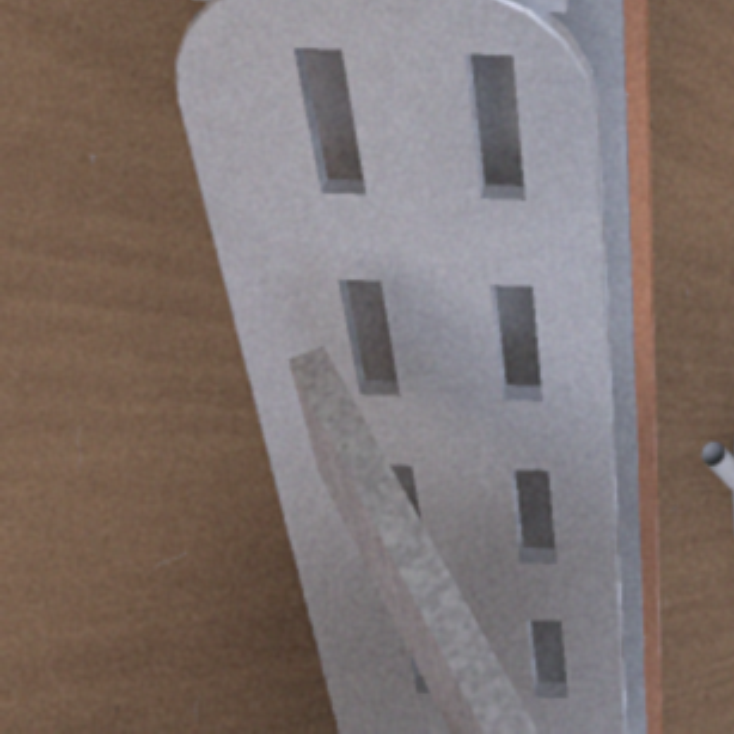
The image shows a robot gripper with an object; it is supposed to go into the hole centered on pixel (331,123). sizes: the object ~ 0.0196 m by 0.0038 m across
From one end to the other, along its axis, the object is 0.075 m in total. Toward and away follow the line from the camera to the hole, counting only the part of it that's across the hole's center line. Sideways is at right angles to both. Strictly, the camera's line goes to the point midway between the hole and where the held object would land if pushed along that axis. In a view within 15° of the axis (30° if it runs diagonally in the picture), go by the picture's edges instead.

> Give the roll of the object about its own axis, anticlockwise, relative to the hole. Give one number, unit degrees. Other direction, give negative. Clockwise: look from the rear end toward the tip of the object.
1
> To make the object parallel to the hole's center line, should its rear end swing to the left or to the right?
left
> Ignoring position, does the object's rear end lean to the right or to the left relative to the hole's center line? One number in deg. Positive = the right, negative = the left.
33
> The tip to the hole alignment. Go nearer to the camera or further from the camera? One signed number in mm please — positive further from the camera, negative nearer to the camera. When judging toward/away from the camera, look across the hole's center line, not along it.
-10
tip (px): [320, 411]
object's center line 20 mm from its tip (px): [392, 546]
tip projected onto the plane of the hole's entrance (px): [392, 216]
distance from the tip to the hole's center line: 15 mm
